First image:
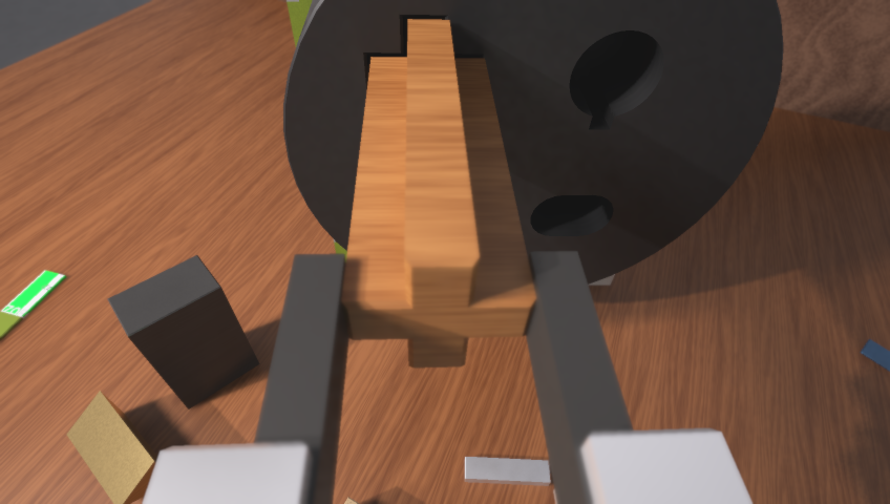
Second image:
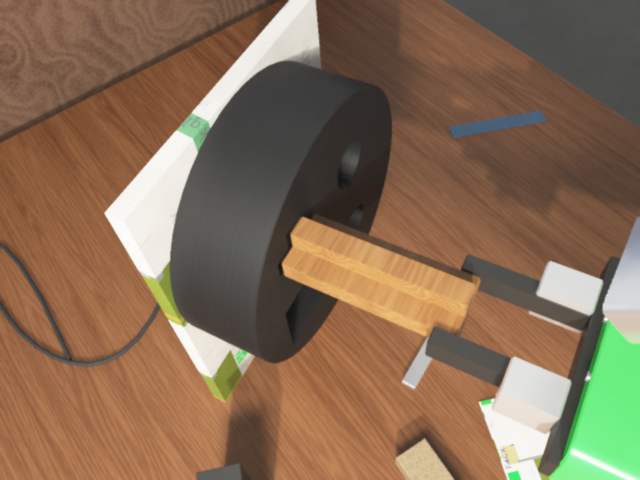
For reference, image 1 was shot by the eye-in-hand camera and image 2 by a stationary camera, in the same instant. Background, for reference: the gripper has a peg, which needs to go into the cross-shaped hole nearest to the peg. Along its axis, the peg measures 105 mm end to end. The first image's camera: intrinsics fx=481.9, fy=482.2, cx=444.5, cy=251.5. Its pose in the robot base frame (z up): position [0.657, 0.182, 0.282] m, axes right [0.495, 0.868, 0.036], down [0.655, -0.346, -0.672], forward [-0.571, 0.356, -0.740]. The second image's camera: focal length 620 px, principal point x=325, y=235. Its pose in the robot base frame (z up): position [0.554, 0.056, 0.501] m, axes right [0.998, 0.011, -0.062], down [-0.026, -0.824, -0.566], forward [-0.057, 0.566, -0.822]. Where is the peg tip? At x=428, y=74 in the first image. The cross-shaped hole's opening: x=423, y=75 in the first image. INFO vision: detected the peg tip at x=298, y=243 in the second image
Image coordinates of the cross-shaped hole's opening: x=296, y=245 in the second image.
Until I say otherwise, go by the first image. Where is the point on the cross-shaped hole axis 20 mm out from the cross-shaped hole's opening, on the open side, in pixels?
x=424, y=105

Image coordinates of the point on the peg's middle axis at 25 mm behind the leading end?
x=429, y=113

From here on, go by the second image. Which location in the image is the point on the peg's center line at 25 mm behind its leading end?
x=335, y=259

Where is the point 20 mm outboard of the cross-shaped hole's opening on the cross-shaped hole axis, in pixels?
x=326, y=258

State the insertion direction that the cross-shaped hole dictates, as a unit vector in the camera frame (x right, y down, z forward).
[-0.88, -0.35, 0.31]

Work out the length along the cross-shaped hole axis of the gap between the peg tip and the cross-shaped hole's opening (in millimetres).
0

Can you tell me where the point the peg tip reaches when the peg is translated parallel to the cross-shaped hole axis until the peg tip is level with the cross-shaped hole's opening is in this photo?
x=297, y=243

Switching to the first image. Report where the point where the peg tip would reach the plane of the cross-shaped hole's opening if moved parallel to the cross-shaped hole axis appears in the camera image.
x=428, y=74

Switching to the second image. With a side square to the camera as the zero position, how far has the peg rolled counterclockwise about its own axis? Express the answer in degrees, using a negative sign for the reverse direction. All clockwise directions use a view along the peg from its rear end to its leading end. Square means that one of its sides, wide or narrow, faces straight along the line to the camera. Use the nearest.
-28

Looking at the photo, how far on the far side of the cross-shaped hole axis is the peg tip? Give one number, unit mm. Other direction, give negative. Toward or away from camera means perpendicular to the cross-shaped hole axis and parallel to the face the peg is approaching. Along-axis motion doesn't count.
0
